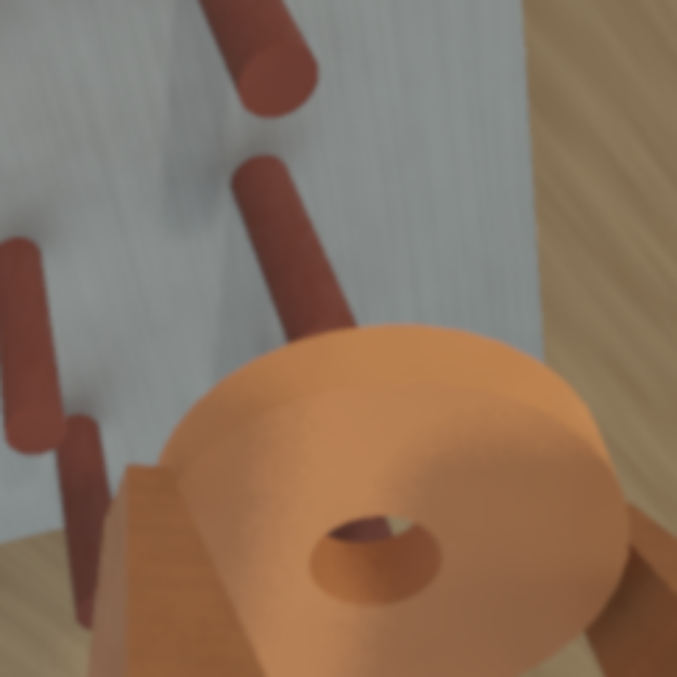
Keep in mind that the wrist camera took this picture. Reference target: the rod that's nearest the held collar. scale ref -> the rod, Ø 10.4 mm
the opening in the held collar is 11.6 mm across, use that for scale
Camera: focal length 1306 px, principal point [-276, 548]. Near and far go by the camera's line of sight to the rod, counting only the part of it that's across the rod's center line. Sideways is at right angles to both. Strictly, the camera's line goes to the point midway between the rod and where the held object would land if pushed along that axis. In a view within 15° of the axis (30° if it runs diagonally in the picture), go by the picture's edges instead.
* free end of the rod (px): [278, 82]
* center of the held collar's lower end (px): [363, 499]
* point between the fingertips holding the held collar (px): [360, 505]
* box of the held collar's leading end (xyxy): [151, 324, 602, 644]
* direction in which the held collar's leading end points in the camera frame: [0.25, -0.65, 0.72]
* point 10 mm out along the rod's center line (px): [294, 114]
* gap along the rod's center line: 71.7 mm
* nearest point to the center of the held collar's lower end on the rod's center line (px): [432, 399]
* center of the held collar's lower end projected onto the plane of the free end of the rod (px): [236, 169]
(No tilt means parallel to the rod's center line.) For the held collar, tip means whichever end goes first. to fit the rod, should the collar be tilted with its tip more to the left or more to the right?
left
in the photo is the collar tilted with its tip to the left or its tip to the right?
right
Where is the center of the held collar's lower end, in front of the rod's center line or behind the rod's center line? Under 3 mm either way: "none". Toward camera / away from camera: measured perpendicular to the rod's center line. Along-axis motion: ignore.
behind
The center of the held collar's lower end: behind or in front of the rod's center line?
behind
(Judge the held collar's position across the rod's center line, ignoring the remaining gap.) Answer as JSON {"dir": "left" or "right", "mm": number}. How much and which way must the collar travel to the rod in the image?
{"dir": "right", "mm": 9.0}
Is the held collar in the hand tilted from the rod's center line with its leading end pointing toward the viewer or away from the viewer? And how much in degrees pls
away, 6°
